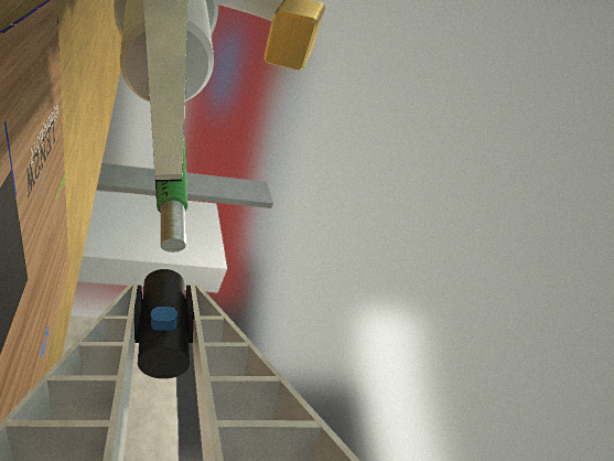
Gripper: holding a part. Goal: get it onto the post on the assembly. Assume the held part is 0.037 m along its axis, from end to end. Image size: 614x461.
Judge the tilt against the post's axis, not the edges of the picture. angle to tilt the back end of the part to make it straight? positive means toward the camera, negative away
-20°
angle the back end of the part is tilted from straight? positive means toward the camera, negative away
+20°
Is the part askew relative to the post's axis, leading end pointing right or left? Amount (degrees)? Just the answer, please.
0°
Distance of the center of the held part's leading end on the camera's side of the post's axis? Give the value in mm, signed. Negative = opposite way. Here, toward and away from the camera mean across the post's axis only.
0
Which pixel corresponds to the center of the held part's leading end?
x=164, y=283
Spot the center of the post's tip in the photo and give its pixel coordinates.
x=173, y=245
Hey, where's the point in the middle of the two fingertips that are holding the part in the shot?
x=163, y=298
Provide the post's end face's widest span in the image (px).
25 px
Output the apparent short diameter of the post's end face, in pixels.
14 px
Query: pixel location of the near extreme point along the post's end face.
x=173, y=238
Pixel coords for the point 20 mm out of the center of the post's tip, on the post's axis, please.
x=174, y=288
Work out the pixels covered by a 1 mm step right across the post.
2.4
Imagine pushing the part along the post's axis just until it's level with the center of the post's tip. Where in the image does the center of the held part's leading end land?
x=163, y=246
